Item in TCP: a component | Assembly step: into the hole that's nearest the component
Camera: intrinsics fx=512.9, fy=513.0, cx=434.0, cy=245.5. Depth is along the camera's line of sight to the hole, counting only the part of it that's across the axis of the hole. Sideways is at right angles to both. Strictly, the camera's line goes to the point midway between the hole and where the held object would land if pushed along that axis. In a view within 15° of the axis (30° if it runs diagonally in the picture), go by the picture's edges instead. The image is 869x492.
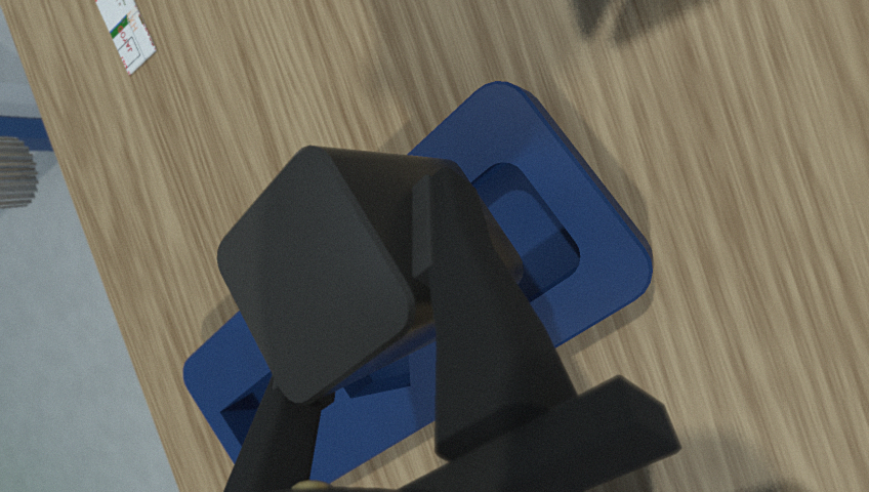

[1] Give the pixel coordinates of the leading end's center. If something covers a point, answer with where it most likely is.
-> (437, 252)
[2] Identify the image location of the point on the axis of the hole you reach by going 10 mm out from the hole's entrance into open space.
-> (487, 250)
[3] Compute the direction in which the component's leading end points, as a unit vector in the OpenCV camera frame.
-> [0.51, -0.10, 0.85]
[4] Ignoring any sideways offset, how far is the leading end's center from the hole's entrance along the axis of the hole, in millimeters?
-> 35.4 mm
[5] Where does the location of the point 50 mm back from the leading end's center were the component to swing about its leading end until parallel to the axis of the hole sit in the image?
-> (337, 296)
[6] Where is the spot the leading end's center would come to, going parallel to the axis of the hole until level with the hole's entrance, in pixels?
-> (477, 235)
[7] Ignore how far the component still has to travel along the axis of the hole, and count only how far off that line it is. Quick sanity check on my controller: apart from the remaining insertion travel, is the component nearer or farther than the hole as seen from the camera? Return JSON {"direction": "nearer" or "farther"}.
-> {"direction": "farther"}
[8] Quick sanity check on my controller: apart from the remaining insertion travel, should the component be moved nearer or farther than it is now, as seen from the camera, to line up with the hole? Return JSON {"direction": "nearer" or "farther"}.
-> {"direction": "nearer"}
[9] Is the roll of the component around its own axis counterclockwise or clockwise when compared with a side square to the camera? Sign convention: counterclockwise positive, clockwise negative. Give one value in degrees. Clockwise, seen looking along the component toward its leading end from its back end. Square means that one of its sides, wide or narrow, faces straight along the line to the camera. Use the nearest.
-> +24
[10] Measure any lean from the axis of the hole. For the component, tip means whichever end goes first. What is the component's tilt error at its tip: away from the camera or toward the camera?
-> The tip is off by 5° toward the camera.
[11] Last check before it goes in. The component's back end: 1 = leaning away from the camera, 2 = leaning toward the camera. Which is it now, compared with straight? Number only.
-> 1
